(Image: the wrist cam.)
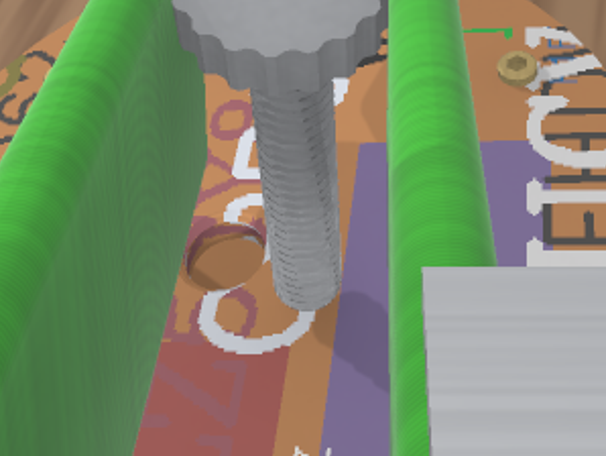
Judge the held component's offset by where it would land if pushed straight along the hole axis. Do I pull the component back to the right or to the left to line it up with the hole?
left
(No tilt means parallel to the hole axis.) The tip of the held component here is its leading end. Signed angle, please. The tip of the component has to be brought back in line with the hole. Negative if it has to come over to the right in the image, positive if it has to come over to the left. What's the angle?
-4°
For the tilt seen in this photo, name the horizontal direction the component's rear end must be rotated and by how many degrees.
Left, 4°
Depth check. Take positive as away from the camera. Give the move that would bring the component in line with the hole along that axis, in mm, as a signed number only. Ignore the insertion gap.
+8
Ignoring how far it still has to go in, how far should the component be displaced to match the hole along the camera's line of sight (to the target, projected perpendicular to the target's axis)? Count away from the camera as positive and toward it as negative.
+8 mm
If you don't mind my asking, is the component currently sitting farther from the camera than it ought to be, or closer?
closer
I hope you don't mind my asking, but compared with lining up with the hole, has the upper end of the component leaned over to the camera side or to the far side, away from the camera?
Camera side
